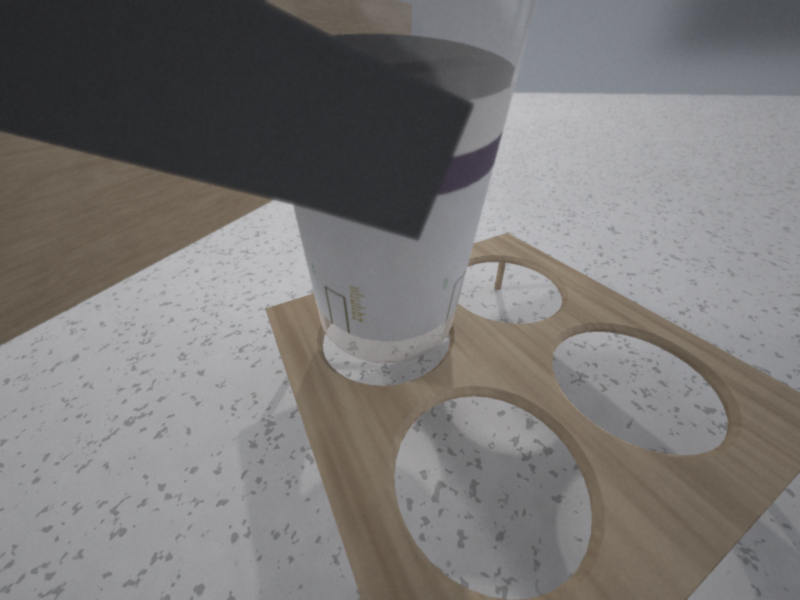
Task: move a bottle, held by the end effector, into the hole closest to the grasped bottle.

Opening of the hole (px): [386, 330]
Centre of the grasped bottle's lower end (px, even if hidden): [387, 308]
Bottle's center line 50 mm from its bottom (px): [388, 208]
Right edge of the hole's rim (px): [448, 325]
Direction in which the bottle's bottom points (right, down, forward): [-0.04, 0.66, 0.75]
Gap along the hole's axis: 13.2 mm
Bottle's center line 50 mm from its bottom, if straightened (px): [379, 195]
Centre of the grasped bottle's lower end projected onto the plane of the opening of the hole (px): [388, 330]
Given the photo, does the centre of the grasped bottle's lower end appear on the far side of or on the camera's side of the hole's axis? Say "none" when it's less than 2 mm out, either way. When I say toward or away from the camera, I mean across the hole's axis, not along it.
none
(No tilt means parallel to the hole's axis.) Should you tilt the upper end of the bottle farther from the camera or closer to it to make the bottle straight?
farther
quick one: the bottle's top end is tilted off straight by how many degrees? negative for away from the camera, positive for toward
+11.0°
